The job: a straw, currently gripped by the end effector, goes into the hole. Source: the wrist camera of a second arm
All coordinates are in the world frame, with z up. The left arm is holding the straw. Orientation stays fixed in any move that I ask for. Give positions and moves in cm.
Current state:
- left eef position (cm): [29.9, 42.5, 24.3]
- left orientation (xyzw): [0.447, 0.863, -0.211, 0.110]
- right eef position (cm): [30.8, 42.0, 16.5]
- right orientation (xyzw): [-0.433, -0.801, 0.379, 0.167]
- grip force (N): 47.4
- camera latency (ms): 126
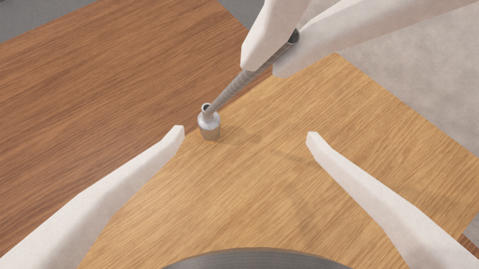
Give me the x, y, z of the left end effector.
[29.9, 42.5, 24.3]
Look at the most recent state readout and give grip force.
47.4 N
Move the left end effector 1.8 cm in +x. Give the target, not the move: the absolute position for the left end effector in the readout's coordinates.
[31.7, 42.5, 24.3]
